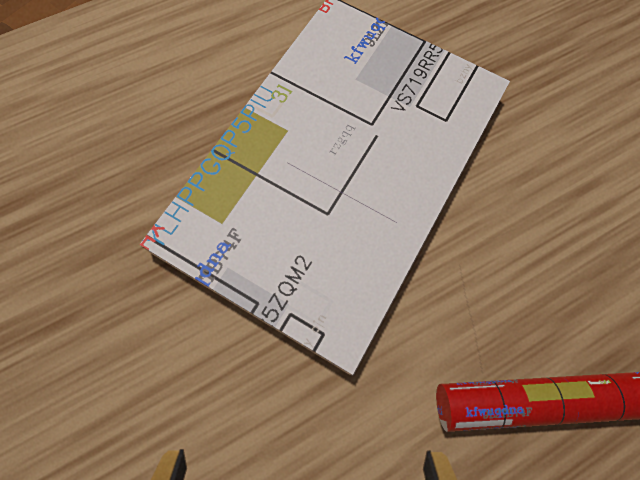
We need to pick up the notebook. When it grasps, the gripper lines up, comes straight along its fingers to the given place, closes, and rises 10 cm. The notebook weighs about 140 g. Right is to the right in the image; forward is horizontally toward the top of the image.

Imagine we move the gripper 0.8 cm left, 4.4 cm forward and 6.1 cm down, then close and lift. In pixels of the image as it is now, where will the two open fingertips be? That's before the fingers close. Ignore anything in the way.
(219, 300) and (352, 302)

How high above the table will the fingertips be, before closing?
0.8 cm

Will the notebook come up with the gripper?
No.

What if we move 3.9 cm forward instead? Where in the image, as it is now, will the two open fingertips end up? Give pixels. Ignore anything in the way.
(201, 278) and (412, 281)
